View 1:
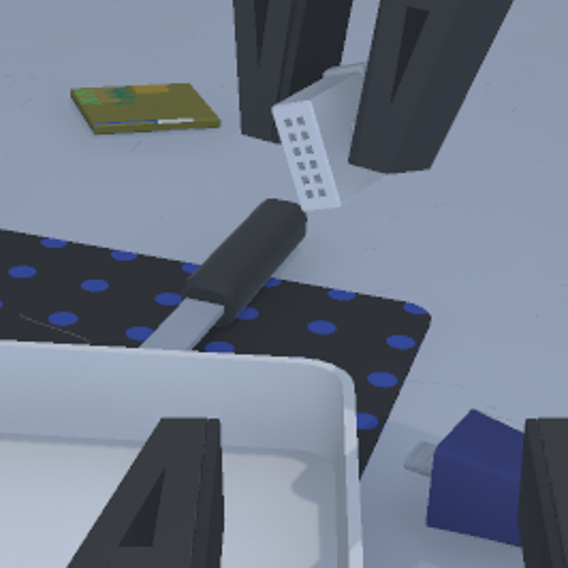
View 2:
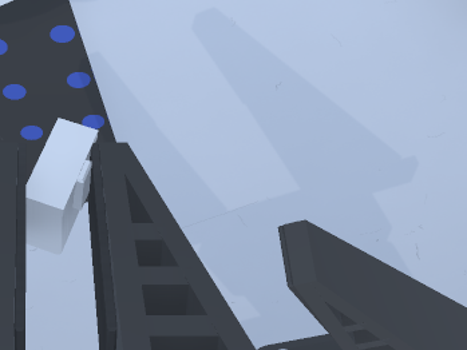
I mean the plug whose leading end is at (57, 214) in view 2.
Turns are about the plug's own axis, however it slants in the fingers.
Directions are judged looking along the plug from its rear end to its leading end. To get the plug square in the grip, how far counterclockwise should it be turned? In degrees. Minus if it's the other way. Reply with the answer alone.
22

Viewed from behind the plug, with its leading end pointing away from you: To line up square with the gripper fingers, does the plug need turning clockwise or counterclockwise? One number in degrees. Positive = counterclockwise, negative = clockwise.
22
